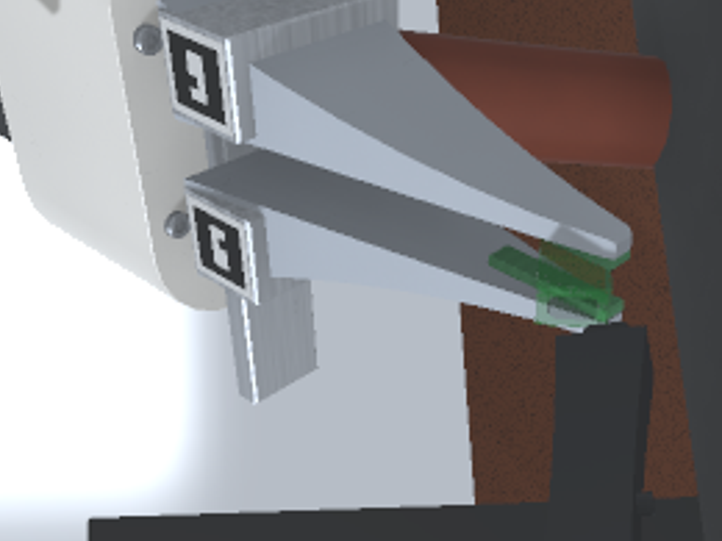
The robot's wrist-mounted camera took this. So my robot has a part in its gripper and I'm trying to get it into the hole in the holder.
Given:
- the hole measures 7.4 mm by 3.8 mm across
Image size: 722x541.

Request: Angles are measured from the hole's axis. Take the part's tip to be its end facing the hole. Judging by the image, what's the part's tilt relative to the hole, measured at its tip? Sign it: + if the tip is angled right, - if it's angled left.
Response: 3°

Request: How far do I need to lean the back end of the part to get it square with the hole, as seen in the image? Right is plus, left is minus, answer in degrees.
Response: 3°

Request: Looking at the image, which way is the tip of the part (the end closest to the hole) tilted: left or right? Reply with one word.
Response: right

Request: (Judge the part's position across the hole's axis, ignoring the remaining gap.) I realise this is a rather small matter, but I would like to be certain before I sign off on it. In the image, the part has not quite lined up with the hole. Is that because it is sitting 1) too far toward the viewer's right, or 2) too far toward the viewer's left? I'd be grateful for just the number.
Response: 1

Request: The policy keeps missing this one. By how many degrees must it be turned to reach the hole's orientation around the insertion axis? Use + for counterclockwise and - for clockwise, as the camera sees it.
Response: -15°
